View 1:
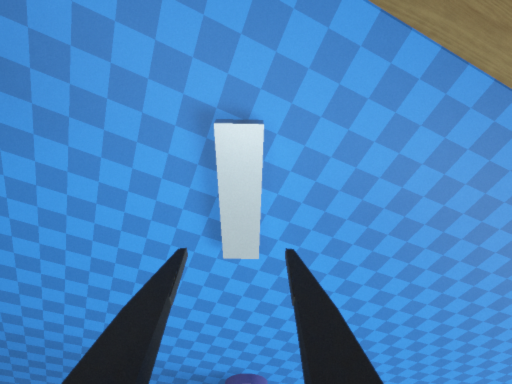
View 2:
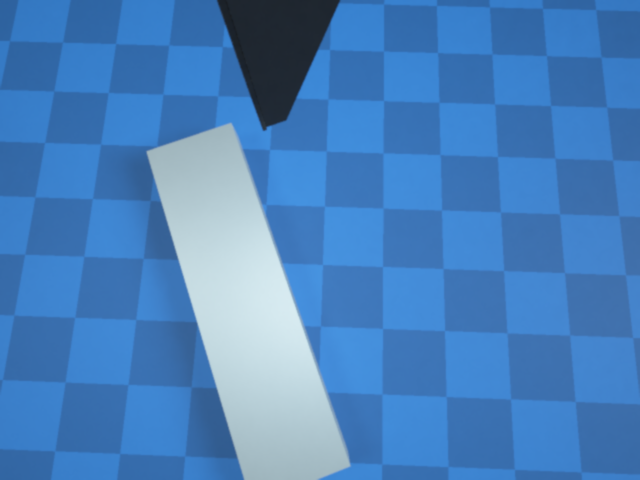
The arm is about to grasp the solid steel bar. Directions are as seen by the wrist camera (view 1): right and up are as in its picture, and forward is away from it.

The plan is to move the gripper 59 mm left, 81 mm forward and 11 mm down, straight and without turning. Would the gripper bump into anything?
No.

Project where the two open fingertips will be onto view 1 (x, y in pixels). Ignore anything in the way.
(150, 242) and (215, 242)

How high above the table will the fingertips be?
44 mm

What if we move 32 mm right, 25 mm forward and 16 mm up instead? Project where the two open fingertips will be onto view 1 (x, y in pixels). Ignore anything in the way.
(240, 222) and (324, 222)

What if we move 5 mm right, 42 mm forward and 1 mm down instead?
(207, 239) and (284, 240)

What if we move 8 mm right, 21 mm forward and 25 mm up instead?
(206, 210) and (292, 210)

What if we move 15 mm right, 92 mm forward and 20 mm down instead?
(228, 248) and (289, 249)

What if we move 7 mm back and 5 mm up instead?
(184, 245) and (286, 246)

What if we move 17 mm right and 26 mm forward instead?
(220, 242) and (303, 243)

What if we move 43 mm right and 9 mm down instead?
(254, 265) and (351, 266)

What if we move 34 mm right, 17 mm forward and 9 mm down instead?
(241, 258) and (328, 259)
